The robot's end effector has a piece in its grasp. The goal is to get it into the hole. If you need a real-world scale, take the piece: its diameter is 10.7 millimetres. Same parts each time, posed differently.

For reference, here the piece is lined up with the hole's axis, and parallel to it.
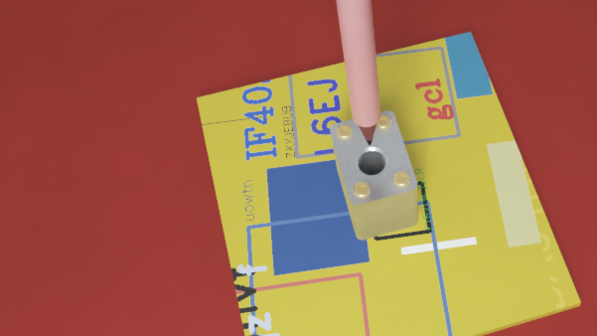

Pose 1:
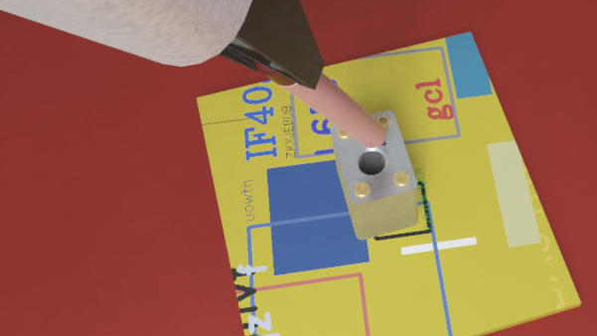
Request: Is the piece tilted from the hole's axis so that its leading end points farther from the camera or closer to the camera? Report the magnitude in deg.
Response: farther, 19 degrees
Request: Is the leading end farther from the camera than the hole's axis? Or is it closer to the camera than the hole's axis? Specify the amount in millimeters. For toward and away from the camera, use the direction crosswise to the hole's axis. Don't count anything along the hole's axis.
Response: farther, 6.7 mm
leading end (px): (385, 144)
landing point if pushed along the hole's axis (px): (385, 145)
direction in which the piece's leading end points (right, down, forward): [0.16, 0.19, 0.97]

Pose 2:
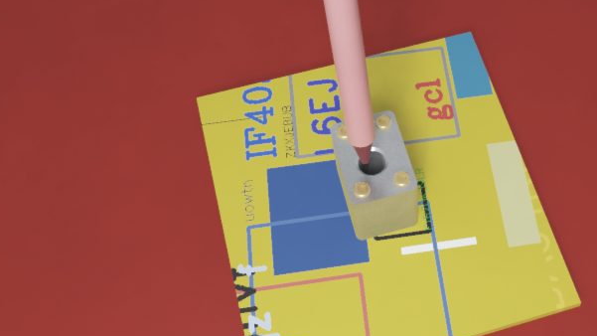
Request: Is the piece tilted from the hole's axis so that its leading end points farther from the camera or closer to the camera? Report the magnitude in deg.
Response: closer, 7 degrees
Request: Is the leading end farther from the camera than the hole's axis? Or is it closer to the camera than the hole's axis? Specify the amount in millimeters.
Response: closer, 4.7 mm
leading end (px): (366, 168)
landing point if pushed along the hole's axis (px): (366, 172)
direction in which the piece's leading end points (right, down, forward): [0.02, 0.62, 0.79]

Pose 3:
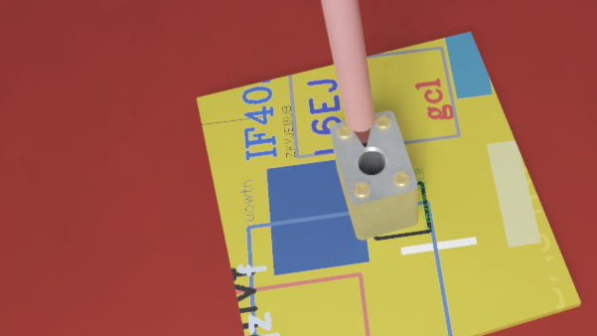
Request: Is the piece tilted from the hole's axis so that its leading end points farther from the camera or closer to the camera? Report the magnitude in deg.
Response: farther, 3 degrees
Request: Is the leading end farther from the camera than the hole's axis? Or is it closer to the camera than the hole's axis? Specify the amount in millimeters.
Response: closer, 4.9 mm
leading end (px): (365, 146)
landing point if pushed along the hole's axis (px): (368, 172)
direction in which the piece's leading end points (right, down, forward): [0.00, 0.48, 0.88]

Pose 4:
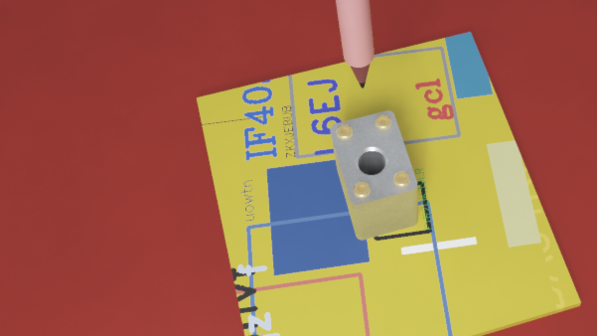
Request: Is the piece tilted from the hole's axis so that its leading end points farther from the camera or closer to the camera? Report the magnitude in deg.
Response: farther, 2 degrees
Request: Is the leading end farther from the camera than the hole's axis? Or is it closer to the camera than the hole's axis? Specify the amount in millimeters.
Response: farther, 8.7 mm
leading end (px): (362, 87)
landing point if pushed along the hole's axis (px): (368, 143)
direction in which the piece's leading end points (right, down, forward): [-0.02, 0.49, 0.87]
